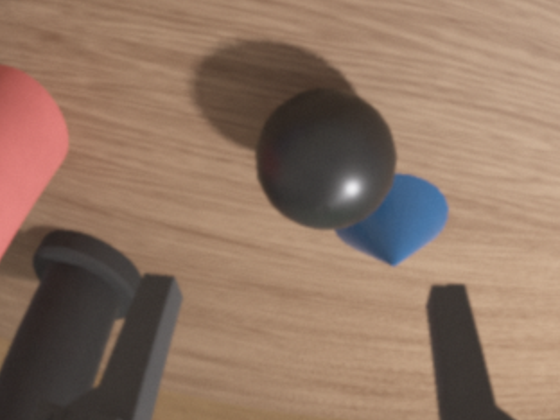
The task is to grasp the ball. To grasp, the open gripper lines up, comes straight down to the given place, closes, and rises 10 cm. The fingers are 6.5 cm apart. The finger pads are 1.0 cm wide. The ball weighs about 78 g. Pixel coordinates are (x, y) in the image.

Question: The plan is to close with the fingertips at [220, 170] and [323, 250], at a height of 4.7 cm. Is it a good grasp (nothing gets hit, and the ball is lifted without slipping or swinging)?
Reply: No.
